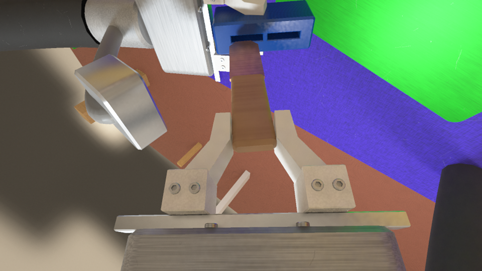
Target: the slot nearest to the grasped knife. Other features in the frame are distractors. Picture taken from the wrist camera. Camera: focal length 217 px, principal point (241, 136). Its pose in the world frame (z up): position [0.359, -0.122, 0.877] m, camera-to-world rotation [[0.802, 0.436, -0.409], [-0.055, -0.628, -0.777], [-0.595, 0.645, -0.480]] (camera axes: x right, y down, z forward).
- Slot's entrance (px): (247, 38)
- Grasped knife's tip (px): (243, 41)
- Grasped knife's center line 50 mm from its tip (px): (246, 76)
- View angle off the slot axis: 27°
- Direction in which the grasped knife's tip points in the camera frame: [-0.04, -0.75, 0.66]
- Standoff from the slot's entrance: 4 mm
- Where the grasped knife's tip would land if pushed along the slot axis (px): (243, 39)
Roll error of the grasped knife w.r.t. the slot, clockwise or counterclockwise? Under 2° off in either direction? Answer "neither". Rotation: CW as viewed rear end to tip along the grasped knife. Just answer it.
neither
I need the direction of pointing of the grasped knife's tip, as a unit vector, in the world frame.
[-0.63, -0.04, -0.77]
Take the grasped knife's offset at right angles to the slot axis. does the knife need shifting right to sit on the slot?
yes
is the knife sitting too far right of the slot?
no
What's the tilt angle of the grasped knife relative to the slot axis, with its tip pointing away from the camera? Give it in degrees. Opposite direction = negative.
2
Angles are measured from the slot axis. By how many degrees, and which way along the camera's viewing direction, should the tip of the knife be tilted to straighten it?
2° toward the camera
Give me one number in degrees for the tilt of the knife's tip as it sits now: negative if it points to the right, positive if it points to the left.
+2°
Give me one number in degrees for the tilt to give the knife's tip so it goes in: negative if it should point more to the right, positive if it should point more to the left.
-2°
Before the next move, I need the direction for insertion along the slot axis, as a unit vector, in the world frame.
[-0.60, 0.00, -0.80]
